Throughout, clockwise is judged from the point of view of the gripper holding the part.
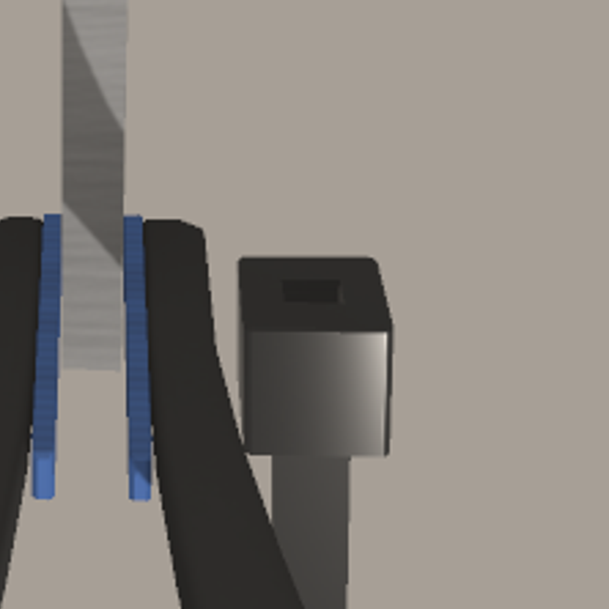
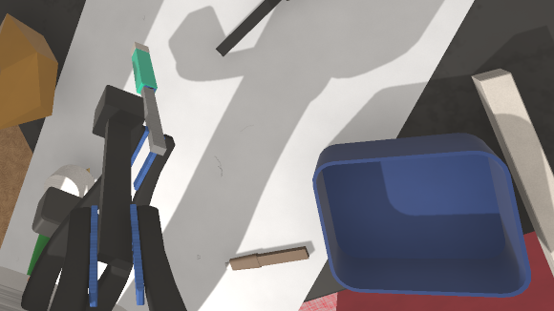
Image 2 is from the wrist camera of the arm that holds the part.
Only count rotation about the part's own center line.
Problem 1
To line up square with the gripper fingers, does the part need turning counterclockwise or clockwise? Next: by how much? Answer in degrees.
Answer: counterclockwise, 23.7°
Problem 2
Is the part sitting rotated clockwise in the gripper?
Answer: yes
